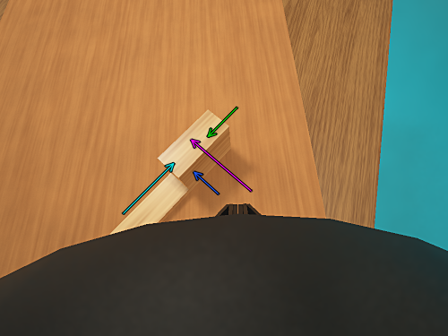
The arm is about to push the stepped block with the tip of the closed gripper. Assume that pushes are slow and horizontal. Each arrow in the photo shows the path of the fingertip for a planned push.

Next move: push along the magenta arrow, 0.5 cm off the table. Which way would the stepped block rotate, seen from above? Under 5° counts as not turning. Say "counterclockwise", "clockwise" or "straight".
counterclockwise
